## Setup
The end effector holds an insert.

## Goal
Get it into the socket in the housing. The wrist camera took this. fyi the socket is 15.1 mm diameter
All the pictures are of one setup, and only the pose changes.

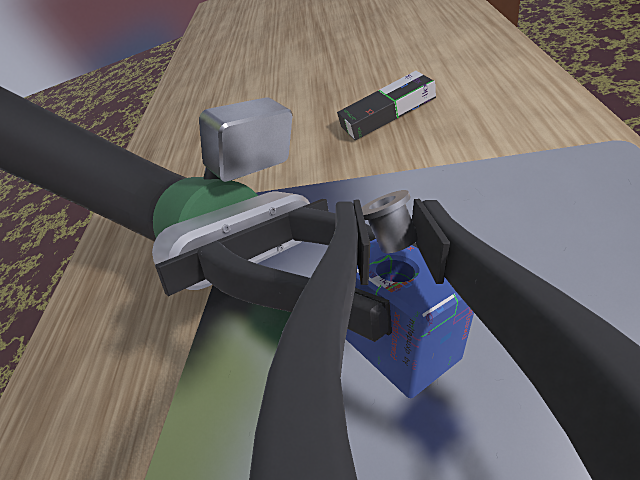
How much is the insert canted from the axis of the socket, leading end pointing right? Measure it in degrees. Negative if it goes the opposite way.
26
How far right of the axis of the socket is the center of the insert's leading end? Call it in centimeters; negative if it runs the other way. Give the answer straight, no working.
0.06
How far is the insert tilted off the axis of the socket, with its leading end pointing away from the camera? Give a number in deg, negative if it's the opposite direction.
-9
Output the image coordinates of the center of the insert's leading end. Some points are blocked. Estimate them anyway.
(399, 243)
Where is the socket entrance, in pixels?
(395, 267)
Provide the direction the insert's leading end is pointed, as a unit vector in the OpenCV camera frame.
[0.43, 0.87, 0.25]
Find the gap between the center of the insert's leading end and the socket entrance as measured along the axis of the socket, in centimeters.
1.24

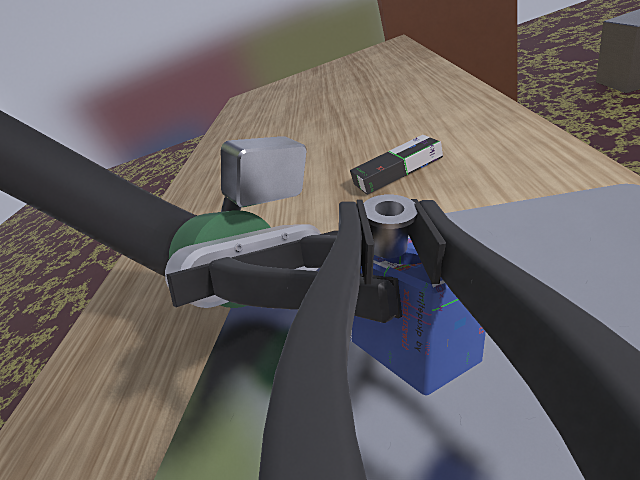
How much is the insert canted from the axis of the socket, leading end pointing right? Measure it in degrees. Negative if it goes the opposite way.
-2
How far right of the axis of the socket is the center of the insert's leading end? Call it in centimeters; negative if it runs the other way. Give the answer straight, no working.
-0.62
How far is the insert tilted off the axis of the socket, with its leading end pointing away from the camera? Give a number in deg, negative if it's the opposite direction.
18
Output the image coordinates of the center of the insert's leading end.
(387, 246)
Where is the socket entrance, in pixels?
(404, 255)
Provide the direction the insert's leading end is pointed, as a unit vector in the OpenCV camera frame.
[0.08, 0.80, 0.59]
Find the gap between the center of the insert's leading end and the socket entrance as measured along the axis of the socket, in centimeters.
0.45

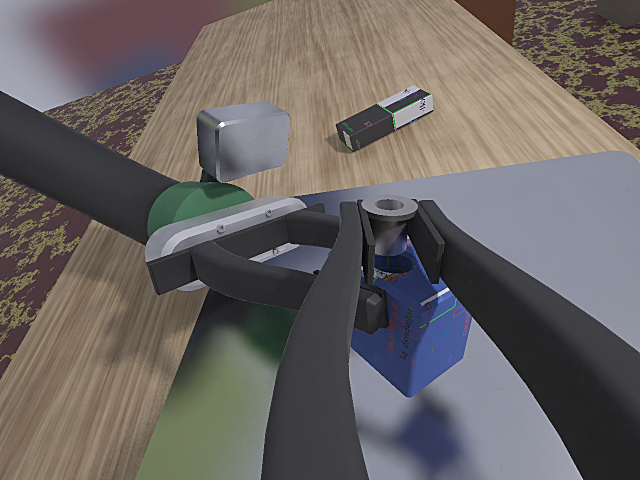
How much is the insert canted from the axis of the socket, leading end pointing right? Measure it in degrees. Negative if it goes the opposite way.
0
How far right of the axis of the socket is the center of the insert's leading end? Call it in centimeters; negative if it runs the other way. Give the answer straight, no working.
-0.28
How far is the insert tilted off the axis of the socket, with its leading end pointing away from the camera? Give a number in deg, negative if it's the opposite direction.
0
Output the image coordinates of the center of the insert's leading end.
(386, 246)
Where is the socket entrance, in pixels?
(392, 260)
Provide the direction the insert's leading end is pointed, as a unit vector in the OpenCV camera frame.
[0.03, 0.88, 0.47]
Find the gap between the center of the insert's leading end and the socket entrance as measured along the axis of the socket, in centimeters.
0.52
